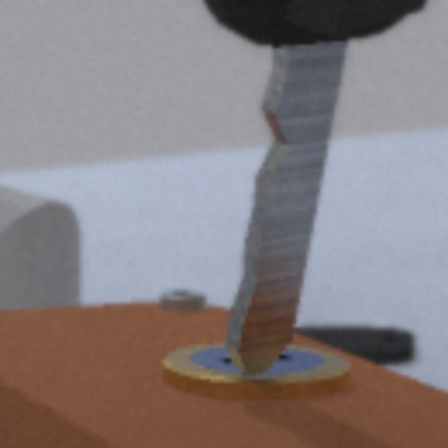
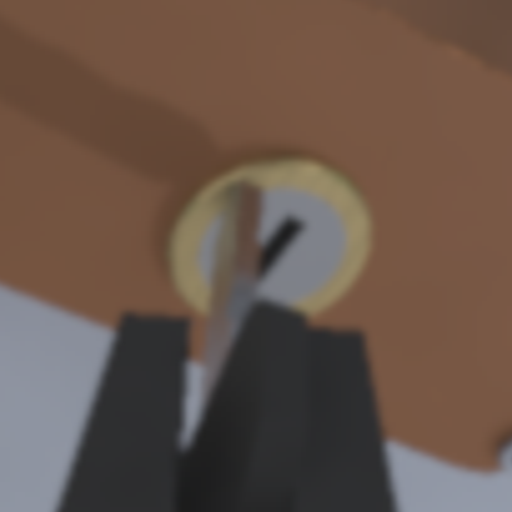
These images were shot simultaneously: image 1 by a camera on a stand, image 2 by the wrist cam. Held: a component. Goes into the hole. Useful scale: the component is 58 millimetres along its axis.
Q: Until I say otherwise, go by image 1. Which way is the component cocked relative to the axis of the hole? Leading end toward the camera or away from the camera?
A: Away

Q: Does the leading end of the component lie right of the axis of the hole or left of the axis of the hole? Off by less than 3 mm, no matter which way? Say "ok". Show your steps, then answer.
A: Leading end at (250, 369), hole at (256, 359)
Gap along the axis ≈ 0.5 mm
Pushed straight in, it lands at (250, 374)
Its miss has a component of 5.5 px left
Scale that way ≈ 10.12 px/mm
Offset = 5.5 / 10.12 = 0.5 mm
So: ok

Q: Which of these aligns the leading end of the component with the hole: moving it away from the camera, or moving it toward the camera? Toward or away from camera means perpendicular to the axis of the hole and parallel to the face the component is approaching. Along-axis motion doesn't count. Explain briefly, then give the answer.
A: Image 1: leading end at (250, 369), hole at (256, 359)
Image 2: leading end at (242, 197), hole at (272, 249)
Let g be the gap along the axis, d the offset away from image 1's camera, and s the offset to the right in image 1
s ≈ -0.5 mm
In image 1 it looks -1.0 mm out along the axis: 0.98 g + 0.2 d = -1.0
In image 2 it looks -5.2 mm out along the axis: 0.63 g + 0.76 d + 0.17 s = -5.2
Solving: g = 0.4 mm, d = -7.1 mm
So: Away

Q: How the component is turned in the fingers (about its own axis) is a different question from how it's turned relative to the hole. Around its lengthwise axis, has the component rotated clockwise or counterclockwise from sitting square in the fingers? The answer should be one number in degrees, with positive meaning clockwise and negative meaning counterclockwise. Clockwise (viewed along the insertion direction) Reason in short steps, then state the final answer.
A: Across its leading end, its midline runs from (241, 371) to (259, 367)
Square in the fingers, that would run from (244, 372) to (257, 366)
So it's rolled about 17° clockwise
So: 17

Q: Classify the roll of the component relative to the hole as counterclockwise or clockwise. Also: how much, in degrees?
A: Counterclockwise, 13°

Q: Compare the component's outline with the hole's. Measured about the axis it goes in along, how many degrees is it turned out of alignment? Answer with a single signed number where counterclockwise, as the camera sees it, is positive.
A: +13 degrees
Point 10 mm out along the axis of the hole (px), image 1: (259, 260)
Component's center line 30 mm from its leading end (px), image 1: (303, 70)
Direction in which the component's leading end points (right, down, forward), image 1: [-0.13, 0.85, 0.51]
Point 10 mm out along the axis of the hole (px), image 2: (297, 318)
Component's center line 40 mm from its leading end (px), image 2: (223, 457)
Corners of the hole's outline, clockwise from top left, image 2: (287, 213), (307, 223), (259, 284), (238, 276)
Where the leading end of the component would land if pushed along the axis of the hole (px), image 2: (241, 194)

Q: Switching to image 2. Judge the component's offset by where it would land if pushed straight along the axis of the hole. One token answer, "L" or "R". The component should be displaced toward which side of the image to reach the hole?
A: R

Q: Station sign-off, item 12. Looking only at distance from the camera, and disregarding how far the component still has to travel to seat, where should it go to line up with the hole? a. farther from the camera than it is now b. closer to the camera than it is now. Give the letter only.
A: a

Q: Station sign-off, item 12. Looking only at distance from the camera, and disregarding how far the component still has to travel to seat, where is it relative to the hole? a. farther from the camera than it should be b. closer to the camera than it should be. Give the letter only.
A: b
